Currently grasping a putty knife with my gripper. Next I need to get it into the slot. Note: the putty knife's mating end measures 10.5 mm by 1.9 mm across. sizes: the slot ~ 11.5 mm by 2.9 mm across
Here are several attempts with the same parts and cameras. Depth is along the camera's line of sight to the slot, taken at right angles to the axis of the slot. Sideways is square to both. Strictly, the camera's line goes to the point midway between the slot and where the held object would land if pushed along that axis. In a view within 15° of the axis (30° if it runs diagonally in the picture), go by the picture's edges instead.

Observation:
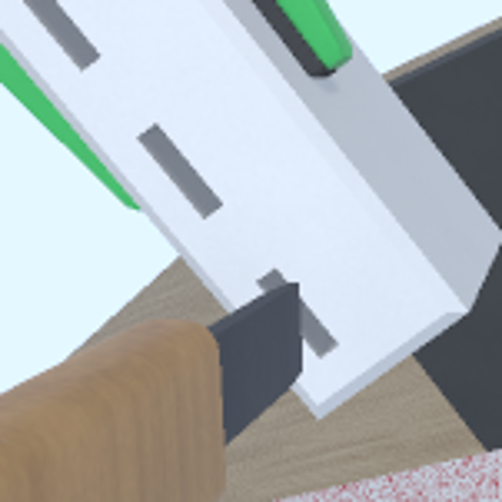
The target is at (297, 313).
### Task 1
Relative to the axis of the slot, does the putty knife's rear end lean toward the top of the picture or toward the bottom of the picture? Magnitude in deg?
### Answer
4 degrees up
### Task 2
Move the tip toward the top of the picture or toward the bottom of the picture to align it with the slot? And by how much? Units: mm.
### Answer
0.6 mm down
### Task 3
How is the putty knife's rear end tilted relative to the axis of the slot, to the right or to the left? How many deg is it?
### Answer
1 degree left

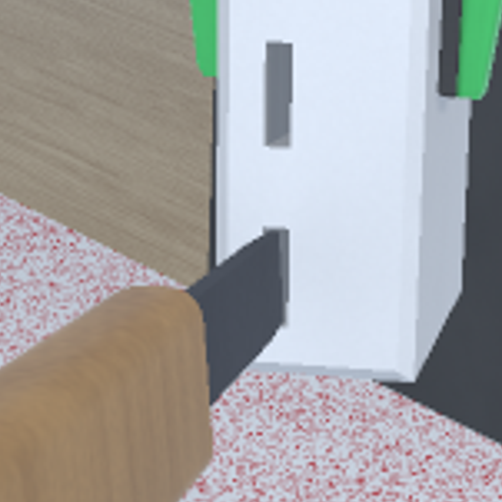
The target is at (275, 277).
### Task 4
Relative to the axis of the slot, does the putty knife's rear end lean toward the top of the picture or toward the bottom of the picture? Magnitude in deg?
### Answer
0 degrees
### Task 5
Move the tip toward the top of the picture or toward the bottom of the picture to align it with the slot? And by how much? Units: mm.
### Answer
1.2 mm down
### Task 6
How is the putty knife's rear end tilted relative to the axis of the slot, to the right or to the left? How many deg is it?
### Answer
0 degrees

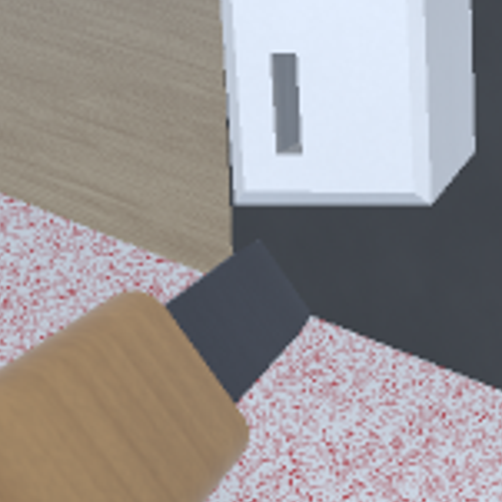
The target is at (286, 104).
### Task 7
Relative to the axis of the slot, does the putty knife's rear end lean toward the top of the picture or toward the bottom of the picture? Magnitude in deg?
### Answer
0 degrees
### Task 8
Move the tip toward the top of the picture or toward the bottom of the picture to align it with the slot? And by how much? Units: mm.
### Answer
18.1 mm up
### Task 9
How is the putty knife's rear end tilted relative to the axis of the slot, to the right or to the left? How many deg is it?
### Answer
0 degrees

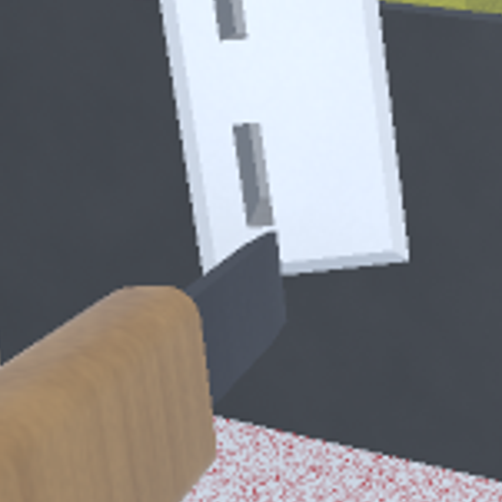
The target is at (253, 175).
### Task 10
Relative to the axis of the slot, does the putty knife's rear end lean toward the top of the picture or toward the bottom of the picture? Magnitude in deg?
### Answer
1 degree down
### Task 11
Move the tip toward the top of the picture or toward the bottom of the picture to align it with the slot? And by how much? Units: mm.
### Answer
10.6 mm up
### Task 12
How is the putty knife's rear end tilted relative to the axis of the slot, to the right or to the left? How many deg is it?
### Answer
11 degrees left

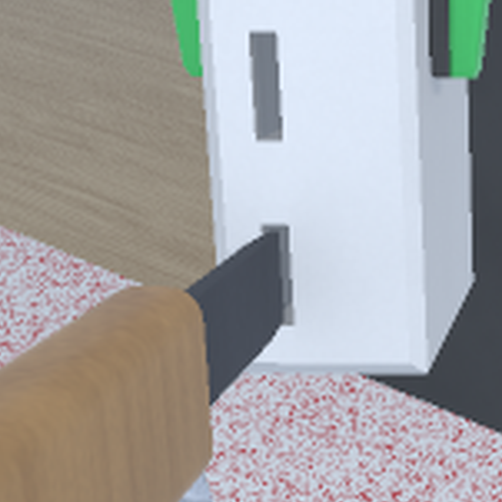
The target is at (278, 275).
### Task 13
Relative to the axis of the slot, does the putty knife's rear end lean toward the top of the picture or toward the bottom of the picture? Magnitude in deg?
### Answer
0 degrees
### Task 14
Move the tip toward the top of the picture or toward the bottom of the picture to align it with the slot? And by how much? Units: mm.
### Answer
0.0 mm
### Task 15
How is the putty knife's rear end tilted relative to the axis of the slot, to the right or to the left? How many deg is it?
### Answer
0 degrees

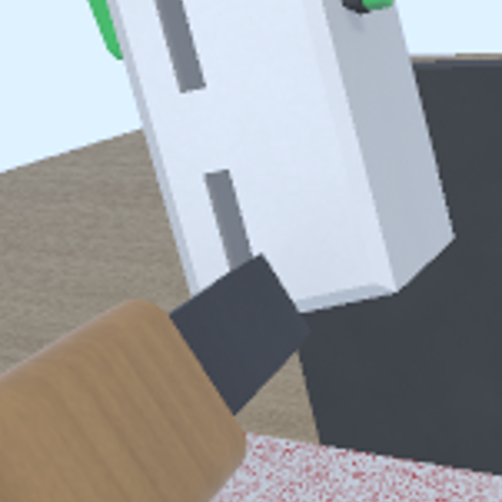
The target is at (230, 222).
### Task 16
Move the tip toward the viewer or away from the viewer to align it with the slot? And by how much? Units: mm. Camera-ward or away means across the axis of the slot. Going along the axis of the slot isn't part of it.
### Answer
2.0 mm away
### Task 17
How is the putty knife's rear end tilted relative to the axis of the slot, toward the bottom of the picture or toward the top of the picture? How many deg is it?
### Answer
2 degrees down

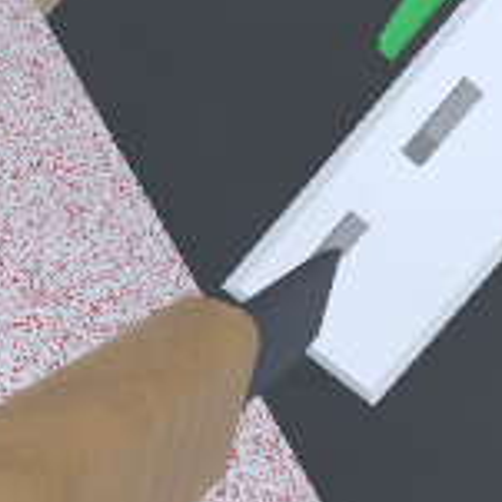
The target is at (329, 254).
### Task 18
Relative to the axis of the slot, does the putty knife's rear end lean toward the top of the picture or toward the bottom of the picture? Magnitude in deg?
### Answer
0 degrees
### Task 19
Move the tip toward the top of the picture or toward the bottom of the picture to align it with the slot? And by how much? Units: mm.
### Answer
2.0 mm up
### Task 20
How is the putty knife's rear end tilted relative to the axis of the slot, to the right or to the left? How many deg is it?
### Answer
5 degrees left

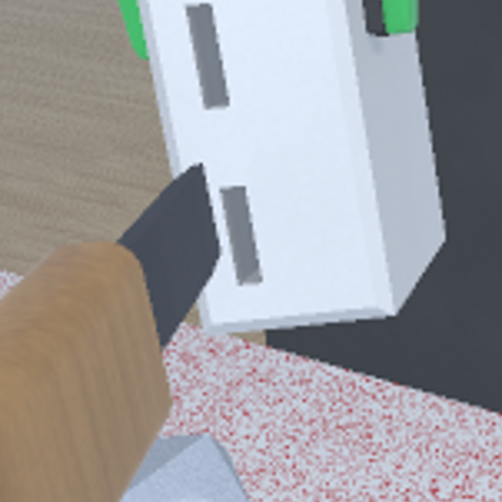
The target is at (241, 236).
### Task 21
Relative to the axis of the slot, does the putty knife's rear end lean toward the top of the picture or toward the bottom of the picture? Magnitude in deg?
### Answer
5 degrees down
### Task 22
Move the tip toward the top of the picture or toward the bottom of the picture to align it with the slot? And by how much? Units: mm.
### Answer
5.0 mm down
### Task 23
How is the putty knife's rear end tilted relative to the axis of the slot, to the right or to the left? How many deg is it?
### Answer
4 degrees right
